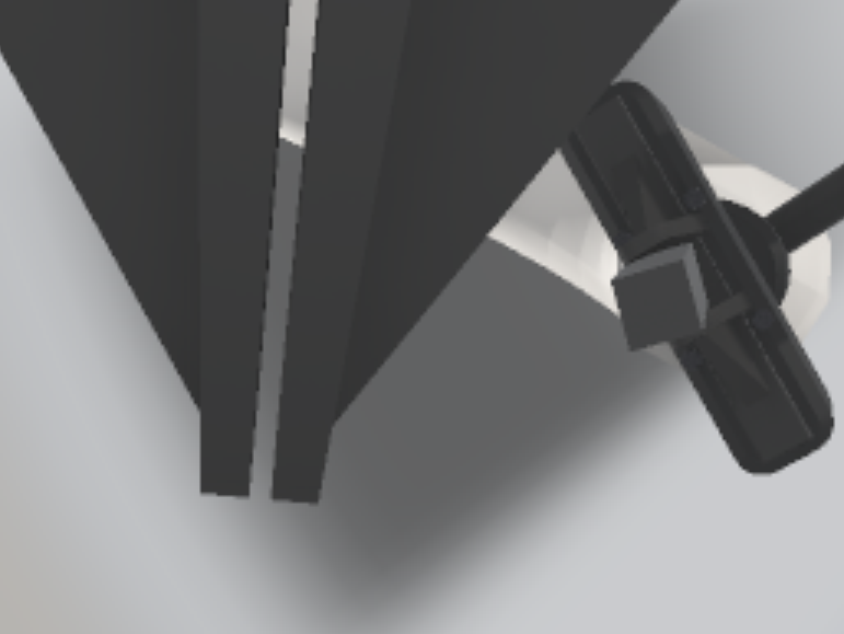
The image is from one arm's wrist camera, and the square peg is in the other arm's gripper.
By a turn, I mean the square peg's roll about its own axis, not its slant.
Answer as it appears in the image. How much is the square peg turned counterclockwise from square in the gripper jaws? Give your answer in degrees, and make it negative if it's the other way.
-15
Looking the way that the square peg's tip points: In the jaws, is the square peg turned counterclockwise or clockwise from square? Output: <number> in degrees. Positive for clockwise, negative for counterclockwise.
-15
